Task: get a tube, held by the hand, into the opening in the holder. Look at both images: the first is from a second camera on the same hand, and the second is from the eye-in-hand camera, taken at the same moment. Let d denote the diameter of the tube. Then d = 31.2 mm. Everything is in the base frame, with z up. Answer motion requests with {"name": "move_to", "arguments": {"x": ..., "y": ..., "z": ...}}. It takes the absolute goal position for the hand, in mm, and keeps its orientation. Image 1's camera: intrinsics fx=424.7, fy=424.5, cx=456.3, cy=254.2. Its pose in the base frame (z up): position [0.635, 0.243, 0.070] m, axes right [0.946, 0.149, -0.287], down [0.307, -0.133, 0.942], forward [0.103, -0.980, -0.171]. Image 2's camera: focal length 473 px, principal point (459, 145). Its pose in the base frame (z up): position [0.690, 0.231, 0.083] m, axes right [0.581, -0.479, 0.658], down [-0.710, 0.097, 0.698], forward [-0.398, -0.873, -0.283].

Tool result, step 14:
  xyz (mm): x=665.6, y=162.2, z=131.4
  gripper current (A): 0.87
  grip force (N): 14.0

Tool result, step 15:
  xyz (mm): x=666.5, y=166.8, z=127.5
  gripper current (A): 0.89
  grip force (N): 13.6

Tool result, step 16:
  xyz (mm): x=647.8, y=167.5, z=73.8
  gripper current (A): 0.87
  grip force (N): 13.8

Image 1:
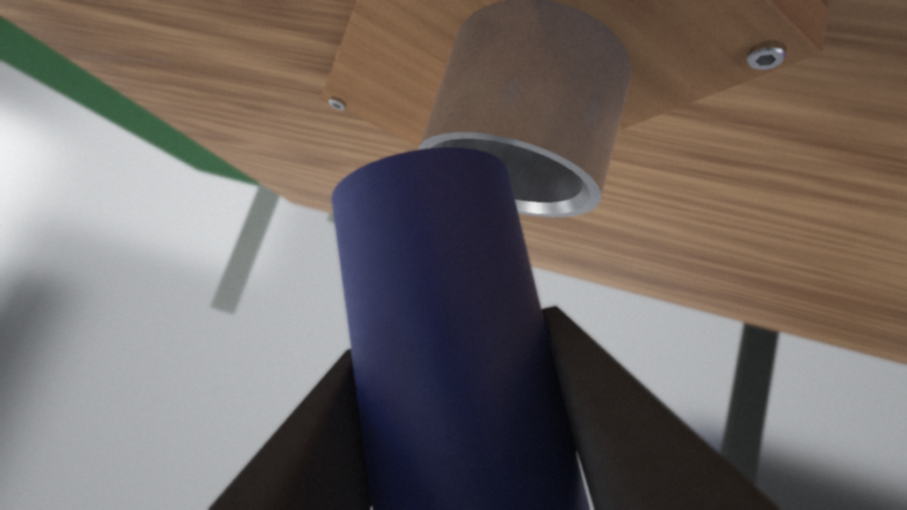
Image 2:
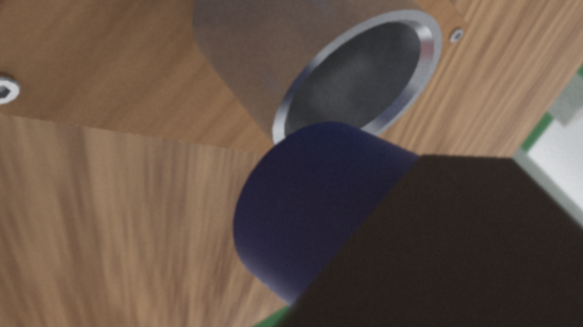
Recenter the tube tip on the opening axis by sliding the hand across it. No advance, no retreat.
{"name": "move_to", "arguments": {"x": 663.8, "y": 155.3, "z": 73.8}}
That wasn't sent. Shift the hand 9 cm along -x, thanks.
{"name": "move_to", "arguments": {"x": 557.8, "y": 167.5, "z": 73.8}}
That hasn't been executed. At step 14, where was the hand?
x=665.6, y=162.2, z=131.4
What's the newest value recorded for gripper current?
0.87 A
